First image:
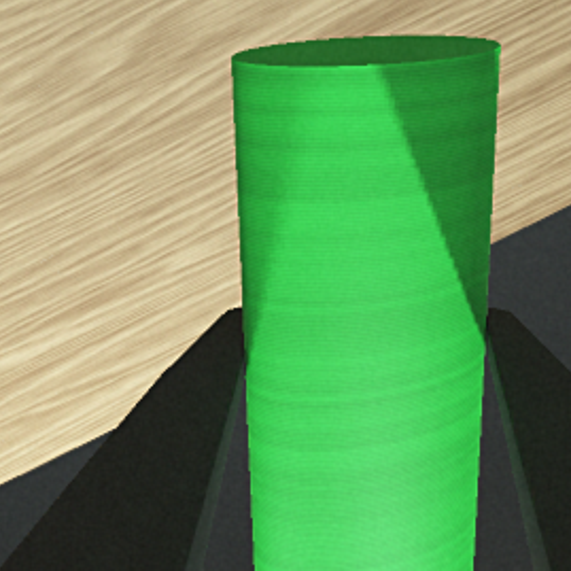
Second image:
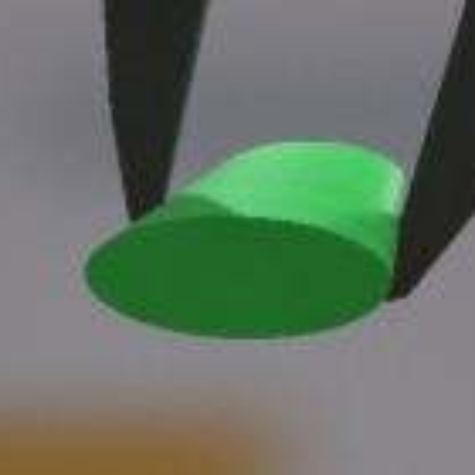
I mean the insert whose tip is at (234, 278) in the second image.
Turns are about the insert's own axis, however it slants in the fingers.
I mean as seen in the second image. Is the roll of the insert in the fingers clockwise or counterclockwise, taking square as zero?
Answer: Counterclockwise

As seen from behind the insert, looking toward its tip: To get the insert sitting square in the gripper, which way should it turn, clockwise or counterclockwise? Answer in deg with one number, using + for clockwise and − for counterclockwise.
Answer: -13.4

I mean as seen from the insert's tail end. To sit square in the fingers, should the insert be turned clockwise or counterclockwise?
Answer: Counterclockwise
